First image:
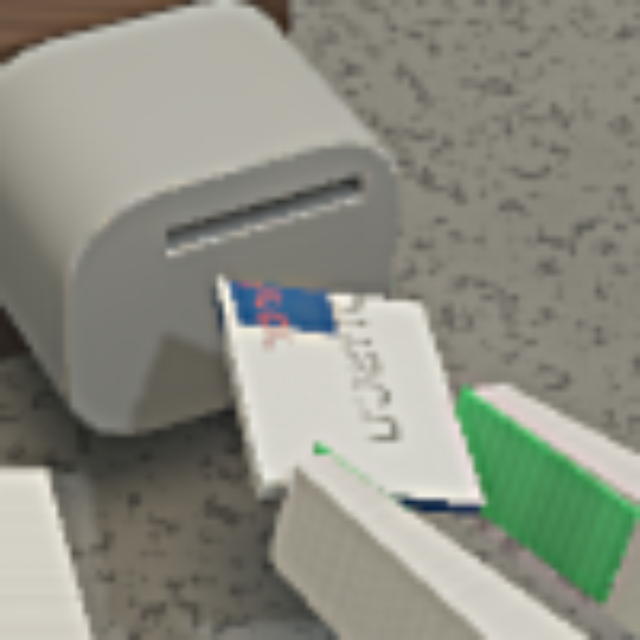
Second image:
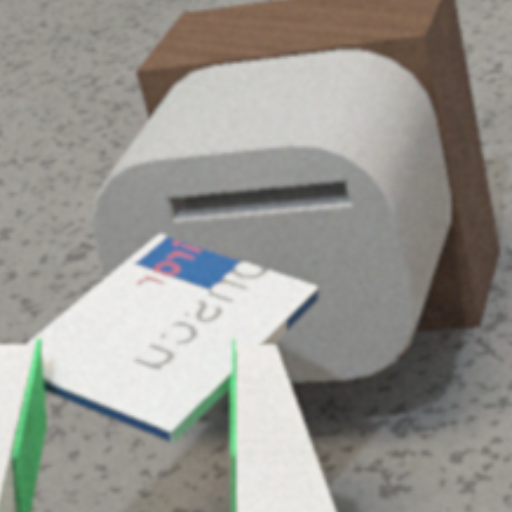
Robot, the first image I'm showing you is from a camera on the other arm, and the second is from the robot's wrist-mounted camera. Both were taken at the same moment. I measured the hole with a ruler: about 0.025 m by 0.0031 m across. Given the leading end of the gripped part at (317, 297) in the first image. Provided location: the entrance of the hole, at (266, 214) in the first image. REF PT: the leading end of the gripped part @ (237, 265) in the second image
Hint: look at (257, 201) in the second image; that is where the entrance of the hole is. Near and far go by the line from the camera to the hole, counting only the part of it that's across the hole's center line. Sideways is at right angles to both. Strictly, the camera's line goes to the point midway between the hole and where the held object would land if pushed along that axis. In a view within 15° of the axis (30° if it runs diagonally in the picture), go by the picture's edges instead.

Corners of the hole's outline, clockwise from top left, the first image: (168, 231), (363, 176), (361, 197), (167, 253)
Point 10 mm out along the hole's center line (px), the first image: (307, 265)
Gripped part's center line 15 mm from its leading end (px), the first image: (341, 387)
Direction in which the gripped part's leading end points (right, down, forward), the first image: [-0.10, -0.67, 0.73]
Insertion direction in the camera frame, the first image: [-0.41, -0.62, 0.67]
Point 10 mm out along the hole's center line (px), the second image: (237, 237)
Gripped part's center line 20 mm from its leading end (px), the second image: (147, 347)
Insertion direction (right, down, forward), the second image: [0.27, -0.51, 0.82]
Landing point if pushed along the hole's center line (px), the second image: (262, 219)
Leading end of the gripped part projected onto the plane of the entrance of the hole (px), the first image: (266, 232)

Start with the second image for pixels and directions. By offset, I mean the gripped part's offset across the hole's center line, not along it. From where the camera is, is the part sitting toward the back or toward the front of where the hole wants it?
back

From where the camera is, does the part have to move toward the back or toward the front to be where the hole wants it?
front

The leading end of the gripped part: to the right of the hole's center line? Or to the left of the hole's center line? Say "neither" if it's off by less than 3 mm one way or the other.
neither

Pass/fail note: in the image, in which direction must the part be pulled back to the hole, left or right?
Left

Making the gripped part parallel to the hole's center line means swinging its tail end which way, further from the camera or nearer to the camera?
Nearer

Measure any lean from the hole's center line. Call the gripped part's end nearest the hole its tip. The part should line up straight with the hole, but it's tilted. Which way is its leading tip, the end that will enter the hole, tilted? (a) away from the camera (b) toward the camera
b

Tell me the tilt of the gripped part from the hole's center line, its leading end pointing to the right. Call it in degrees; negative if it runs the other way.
14

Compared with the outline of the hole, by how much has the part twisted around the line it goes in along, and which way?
Clockwise, 13°.

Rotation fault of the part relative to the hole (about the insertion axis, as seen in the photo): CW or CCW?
CW
